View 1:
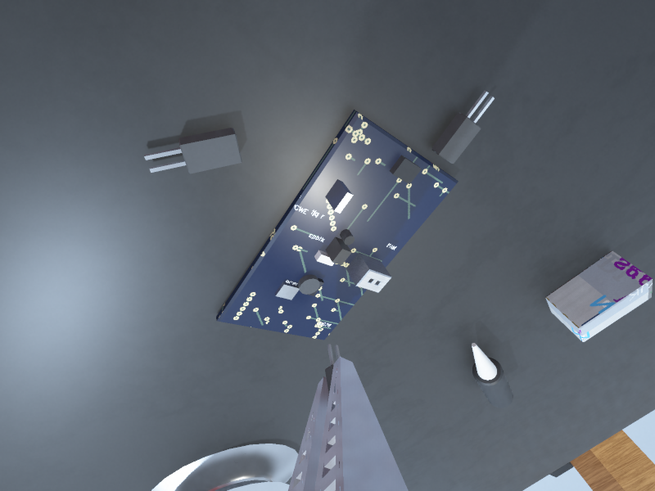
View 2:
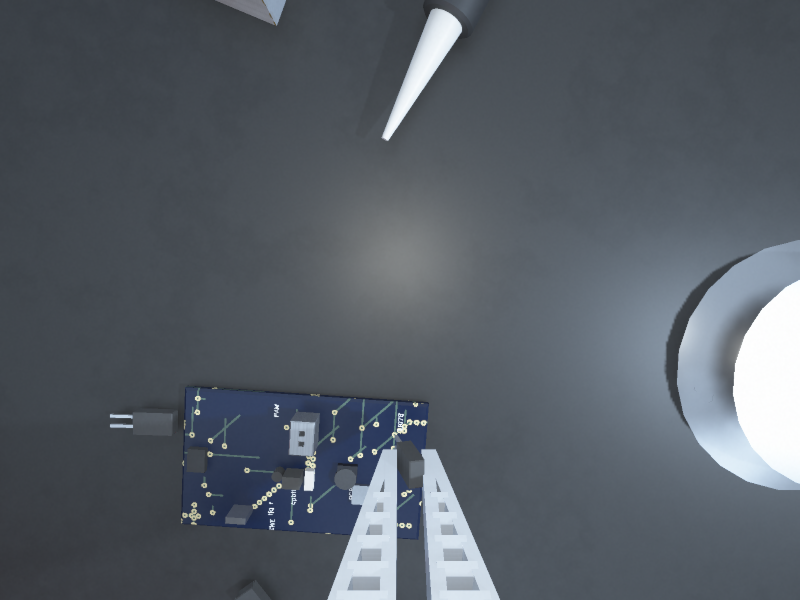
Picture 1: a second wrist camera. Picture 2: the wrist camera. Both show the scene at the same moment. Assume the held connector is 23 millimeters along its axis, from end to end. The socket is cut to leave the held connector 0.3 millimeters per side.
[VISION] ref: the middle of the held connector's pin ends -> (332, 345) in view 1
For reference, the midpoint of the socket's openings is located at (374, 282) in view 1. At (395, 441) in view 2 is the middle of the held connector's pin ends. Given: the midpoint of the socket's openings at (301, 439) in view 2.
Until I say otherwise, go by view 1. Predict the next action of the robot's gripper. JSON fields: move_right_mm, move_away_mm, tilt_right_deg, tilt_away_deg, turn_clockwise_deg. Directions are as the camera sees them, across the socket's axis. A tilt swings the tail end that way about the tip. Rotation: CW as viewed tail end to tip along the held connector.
{"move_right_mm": 24.5, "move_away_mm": -19.2, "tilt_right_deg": 13, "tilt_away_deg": -9, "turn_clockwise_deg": 4}
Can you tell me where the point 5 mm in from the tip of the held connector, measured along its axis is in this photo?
(334, 357)
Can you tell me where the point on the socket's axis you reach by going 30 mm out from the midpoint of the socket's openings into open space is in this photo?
(417, 349)
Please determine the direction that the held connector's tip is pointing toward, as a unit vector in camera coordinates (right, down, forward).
[-0.17, -0.78, 0.60]
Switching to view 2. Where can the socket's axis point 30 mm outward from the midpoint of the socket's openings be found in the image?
(277, 483)
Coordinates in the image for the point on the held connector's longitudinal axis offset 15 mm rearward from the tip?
(409, 462)
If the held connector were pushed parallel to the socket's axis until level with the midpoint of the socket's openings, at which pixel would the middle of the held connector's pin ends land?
(396, 439)
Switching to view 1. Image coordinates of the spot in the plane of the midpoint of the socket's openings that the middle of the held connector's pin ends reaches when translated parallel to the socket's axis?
(330, 340)
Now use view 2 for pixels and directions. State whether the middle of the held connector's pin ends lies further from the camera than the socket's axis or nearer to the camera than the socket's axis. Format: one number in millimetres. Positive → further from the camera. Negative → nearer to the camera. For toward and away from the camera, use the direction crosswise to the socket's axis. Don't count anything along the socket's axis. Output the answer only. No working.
-8.7
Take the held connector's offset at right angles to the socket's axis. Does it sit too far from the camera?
No.
